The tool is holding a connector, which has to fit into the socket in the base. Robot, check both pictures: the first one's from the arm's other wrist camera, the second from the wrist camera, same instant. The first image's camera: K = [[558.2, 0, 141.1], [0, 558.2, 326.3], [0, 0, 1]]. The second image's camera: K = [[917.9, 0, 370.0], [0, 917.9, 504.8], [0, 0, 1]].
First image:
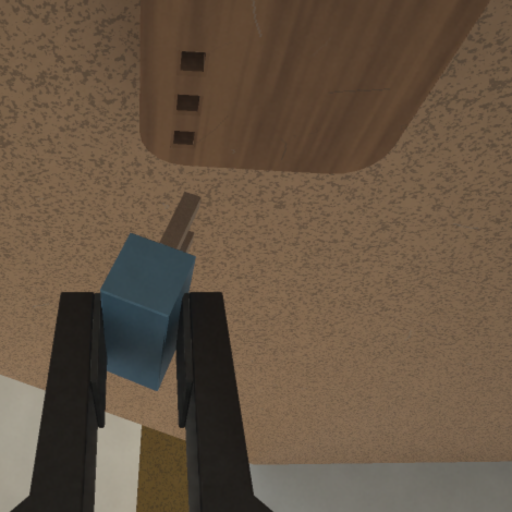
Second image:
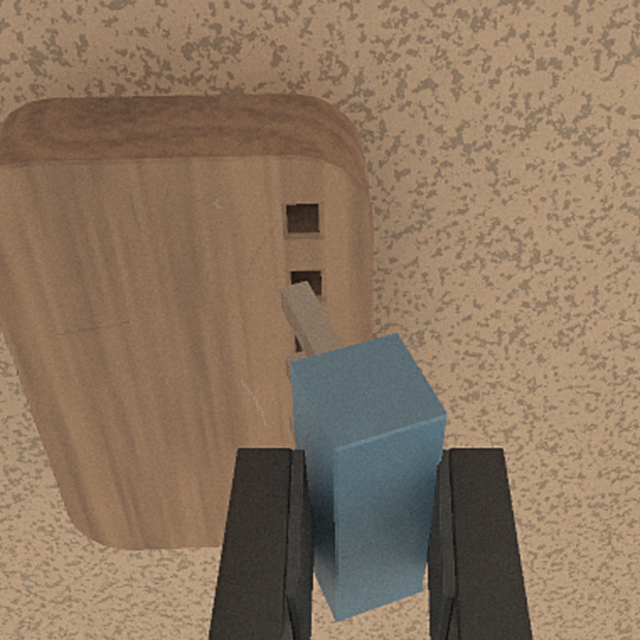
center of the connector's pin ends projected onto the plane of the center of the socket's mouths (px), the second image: (295, 244)
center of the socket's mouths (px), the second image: (306, 285)
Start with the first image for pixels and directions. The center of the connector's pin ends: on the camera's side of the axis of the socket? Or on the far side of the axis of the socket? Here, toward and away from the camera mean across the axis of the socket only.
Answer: far side
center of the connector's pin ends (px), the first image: (186, 234)
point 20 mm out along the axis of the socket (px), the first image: (184, 178)
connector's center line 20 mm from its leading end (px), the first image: (152, 305)
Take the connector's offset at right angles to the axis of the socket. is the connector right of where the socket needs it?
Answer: yes
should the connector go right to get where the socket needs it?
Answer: no
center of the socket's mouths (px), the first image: (187, 105)
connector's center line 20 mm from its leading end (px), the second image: (352, 467)
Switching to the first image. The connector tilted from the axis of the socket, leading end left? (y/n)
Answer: no
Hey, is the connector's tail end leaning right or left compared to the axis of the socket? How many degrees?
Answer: 19° left
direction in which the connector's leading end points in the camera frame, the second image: [-0.39, -0.75, 0.53]
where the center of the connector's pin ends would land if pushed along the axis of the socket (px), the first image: (190, 129)
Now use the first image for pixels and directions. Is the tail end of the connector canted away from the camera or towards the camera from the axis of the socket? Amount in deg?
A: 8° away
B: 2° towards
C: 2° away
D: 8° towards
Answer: D
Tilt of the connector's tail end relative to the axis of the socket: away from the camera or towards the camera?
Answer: towards
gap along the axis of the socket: 29.5 mm
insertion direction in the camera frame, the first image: [0.06, -0.93, 0.35]
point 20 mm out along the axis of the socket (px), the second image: (308, 362)
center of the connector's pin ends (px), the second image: (297, 362)
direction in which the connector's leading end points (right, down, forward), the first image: [0.39, -0.82, 0.42]
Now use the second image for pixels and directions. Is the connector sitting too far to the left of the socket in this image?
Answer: Yes
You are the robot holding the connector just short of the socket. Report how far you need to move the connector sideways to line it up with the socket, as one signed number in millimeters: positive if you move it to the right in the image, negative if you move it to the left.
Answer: +1.6 mm
